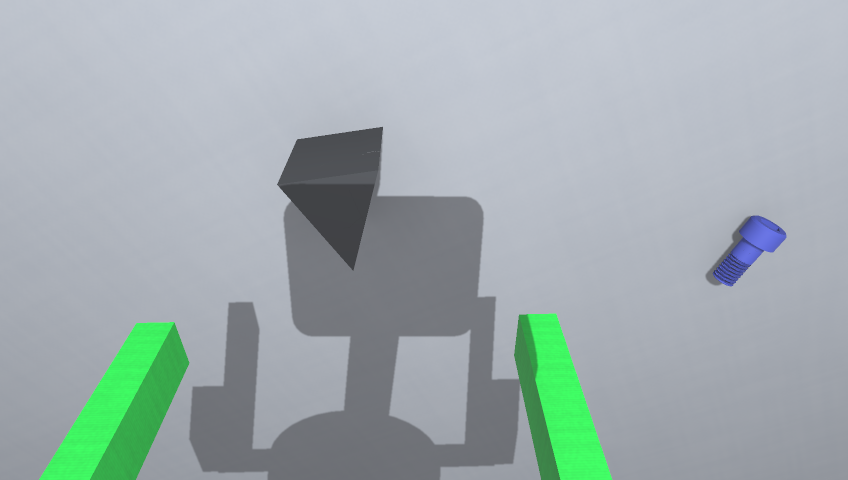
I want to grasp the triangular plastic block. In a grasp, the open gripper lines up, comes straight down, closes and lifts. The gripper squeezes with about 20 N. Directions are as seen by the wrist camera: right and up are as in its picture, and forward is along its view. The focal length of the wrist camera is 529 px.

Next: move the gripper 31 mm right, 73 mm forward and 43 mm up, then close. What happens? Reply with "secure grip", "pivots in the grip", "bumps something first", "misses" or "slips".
bumps something first
